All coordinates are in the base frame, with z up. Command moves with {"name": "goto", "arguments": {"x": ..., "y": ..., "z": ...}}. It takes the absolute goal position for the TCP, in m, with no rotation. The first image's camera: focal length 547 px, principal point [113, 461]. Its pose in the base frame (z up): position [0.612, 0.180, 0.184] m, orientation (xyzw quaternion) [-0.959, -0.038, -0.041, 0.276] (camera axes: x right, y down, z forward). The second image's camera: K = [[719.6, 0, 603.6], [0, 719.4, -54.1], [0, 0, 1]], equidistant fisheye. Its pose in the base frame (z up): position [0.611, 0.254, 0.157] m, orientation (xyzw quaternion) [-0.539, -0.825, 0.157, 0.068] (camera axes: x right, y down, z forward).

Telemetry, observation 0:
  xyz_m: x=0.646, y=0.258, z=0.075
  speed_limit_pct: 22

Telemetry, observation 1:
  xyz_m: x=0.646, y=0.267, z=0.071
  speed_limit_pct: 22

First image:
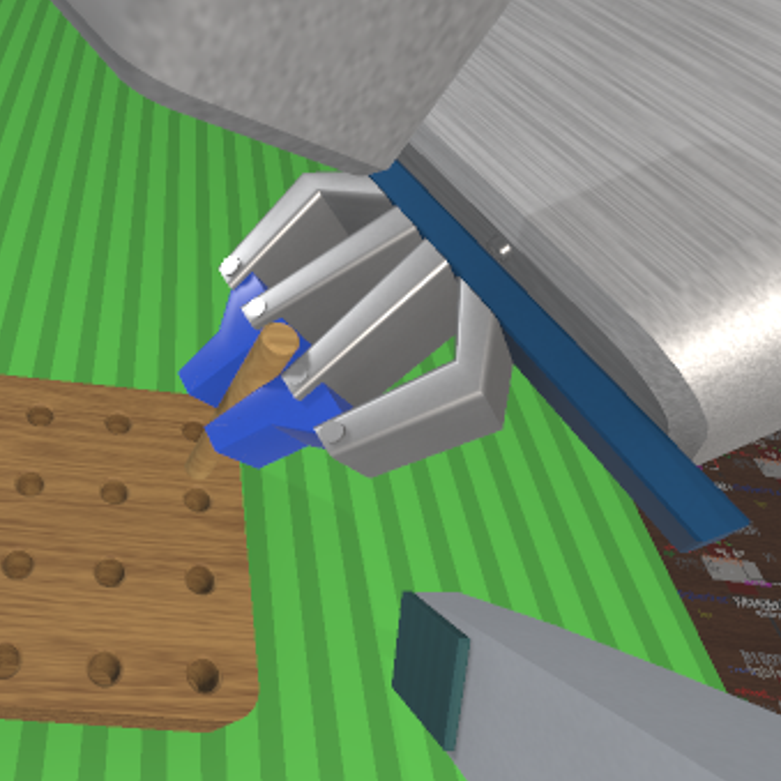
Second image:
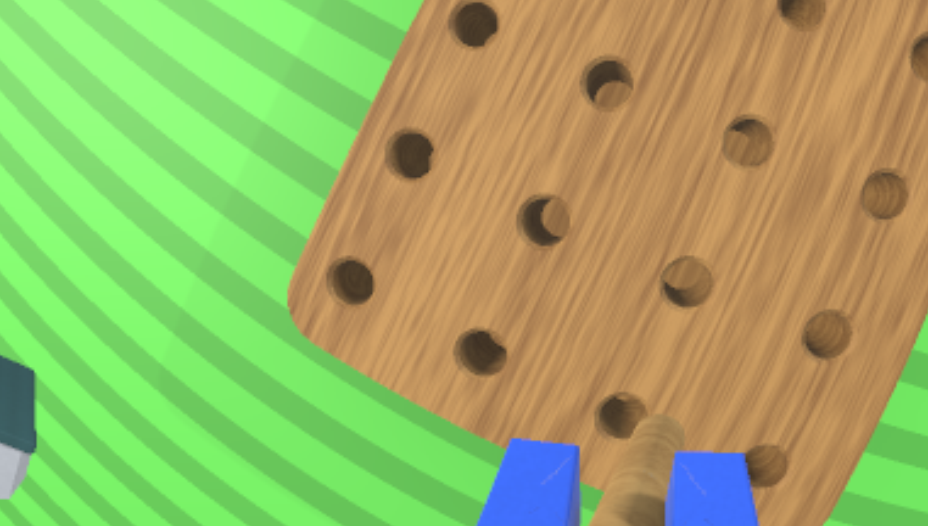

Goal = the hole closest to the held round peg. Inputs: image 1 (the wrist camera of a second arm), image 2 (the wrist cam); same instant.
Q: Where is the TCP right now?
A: x=0.646, y=0.267, z=0.071
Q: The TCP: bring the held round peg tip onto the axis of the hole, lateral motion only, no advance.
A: {"name": "goto", "arguments": {"x": 0.648, "y": 0.261, "z": 0.071}}
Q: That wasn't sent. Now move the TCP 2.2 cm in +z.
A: {"name": "goto", "arguments": {"x": 0.646, "y": 0.267, "z": 0.093}}
